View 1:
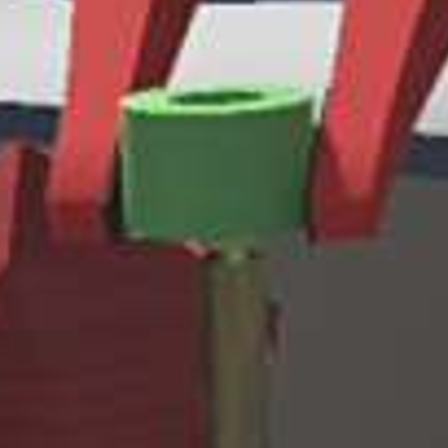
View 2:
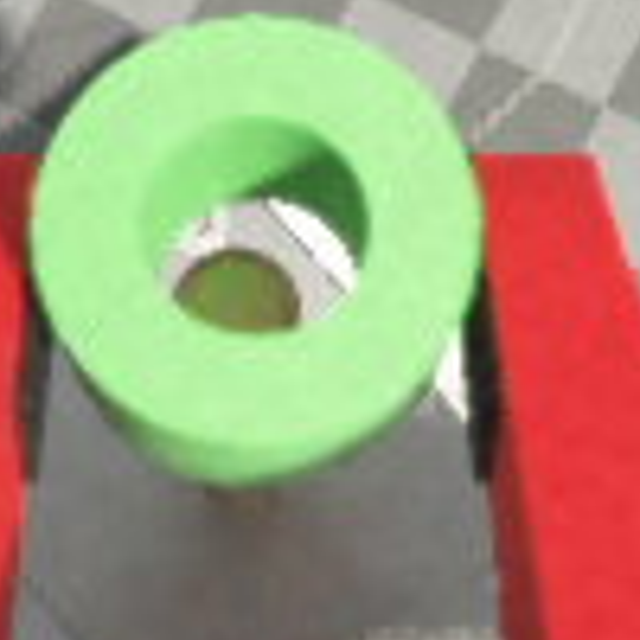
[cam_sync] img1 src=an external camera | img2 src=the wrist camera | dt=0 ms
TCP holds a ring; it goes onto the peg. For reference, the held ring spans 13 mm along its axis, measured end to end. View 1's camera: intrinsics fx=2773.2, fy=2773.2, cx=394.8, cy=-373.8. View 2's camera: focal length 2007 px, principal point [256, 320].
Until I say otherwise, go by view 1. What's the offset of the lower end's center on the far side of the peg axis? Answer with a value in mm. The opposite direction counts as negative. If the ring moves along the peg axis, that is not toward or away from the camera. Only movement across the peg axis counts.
0.4

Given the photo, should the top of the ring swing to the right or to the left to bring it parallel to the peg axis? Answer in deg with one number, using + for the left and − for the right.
0.1

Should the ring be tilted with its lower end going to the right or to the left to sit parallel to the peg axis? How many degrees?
right, 0.1°
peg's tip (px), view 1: [231, 246]
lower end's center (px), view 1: [221, 223]
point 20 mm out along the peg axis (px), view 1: [224, 49]
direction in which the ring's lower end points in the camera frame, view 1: [0.04, 1.00, -0.03]
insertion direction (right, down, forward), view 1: [0.04, 1.00, -0.03]
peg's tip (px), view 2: [235, 305]
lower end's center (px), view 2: [256, 297]
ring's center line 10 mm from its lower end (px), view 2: [255, 242]
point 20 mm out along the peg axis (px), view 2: [230, 186]
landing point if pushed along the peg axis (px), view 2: [256, 308]
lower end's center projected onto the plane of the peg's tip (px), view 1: [221, 245]
